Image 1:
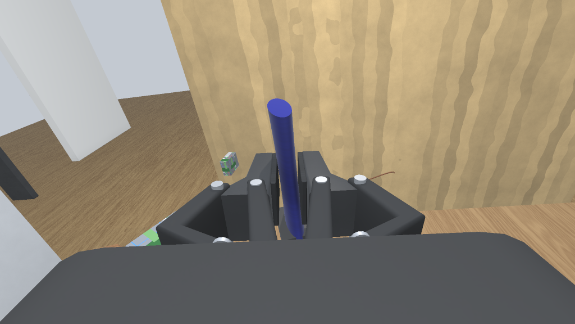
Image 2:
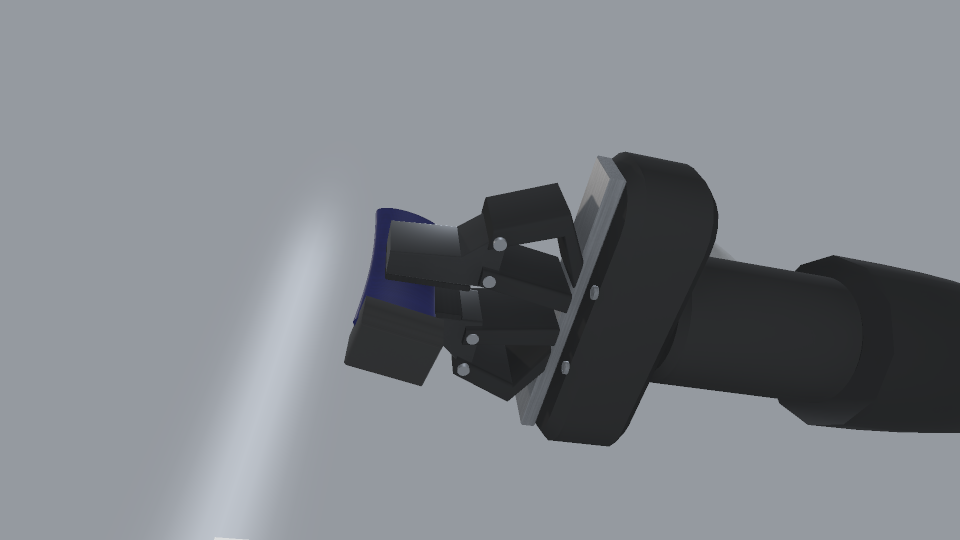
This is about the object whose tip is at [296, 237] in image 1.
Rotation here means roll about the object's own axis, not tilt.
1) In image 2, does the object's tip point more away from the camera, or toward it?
Toward

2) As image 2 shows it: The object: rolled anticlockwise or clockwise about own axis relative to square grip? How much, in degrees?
Clockwise, 10 degrees

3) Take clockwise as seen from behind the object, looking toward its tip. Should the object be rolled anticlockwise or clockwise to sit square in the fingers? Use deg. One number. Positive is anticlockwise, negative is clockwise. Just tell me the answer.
-10

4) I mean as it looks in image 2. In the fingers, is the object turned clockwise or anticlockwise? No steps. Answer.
Clockwise
